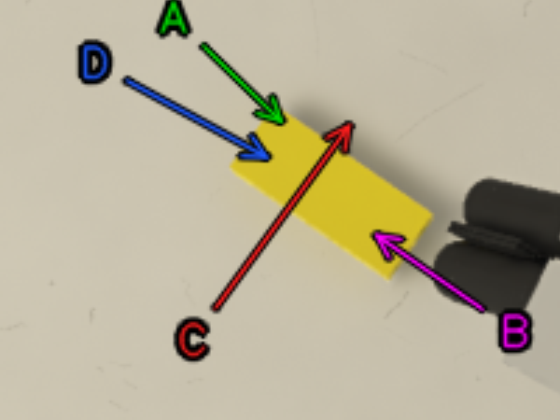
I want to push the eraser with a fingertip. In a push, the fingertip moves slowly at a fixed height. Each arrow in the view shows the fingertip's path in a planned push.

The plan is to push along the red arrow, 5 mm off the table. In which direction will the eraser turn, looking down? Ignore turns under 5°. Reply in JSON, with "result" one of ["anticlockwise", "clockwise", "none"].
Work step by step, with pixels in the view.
The push goes from [215, 308] to [348, 126].
In the view, it goes mostly up.
The center of mass is at [331, 193].
The push's line passes left of the center of mass.
Pushing up, left of the center of mass, turns it clockwise.
Answer: {"result": "clockwise"}
